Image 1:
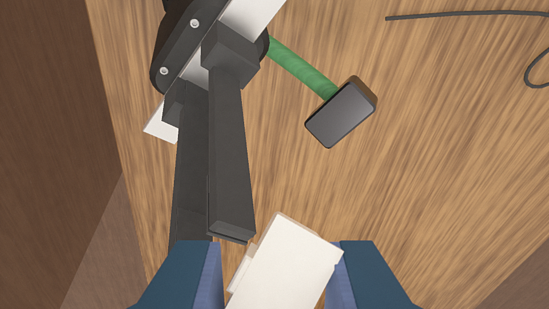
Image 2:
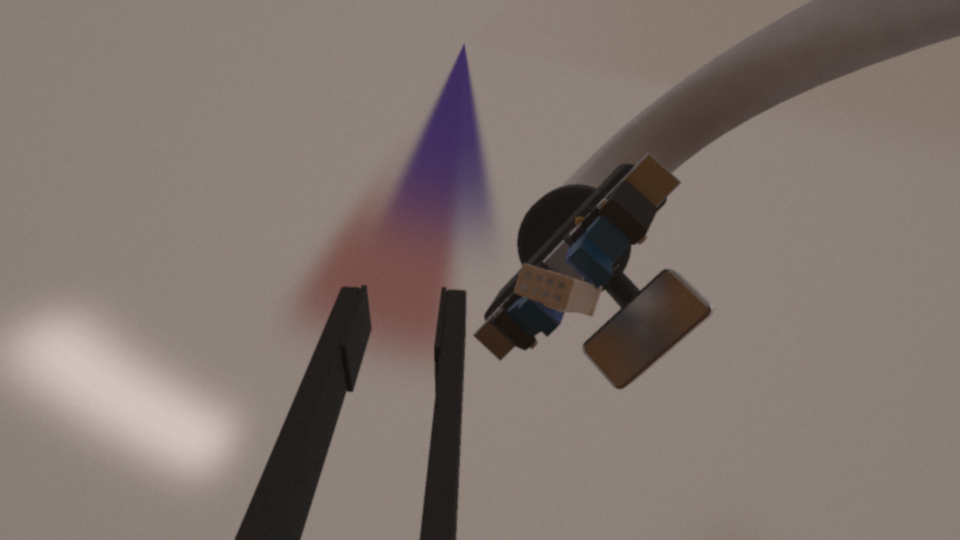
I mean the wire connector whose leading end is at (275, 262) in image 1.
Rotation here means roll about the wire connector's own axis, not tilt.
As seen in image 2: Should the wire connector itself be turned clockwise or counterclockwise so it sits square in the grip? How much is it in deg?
Clockwise, 29.3°
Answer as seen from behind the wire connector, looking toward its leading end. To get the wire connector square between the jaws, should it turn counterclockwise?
Yes
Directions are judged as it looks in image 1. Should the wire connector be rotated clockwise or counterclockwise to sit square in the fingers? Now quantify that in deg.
Counterclockwise, 29.3°
